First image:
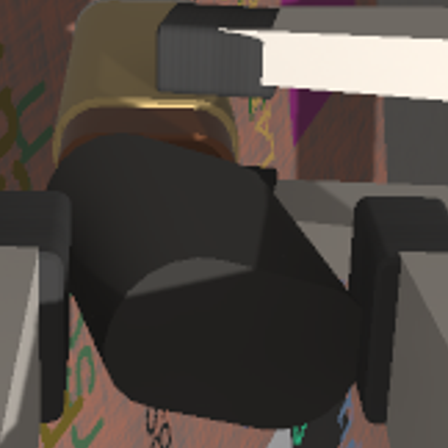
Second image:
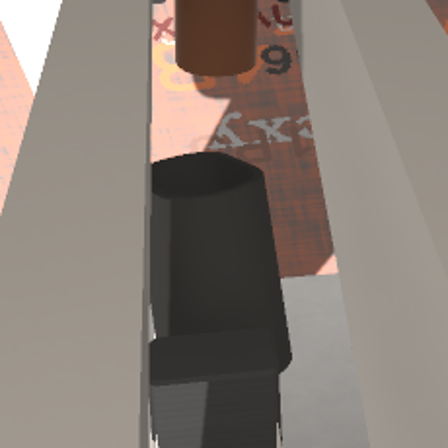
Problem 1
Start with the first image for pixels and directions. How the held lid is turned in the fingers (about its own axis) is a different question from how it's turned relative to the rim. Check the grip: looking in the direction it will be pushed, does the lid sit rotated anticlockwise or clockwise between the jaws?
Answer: It sits rotated clockwise between the jaws.

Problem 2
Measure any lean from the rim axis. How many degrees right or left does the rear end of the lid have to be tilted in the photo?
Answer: 15° left.

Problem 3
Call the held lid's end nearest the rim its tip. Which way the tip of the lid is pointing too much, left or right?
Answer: It points too much to the left.

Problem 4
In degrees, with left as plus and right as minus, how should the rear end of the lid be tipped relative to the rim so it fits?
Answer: +15°

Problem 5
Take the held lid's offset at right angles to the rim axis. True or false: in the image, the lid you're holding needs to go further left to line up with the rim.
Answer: True

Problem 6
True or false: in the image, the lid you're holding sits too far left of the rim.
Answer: False

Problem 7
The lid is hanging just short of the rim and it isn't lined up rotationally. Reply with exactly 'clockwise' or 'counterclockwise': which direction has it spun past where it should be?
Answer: clockwise

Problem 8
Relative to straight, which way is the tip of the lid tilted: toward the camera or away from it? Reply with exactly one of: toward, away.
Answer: toward

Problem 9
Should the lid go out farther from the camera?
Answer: Yes

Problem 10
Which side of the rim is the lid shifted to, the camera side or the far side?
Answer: The camera side, 2.8 mm.
